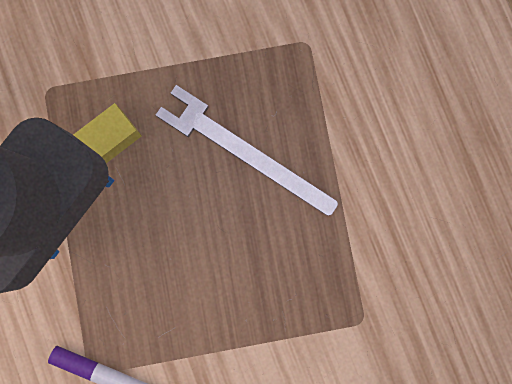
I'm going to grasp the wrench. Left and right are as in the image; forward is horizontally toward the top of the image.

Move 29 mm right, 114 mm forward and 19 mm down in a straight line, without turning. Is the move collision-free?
No
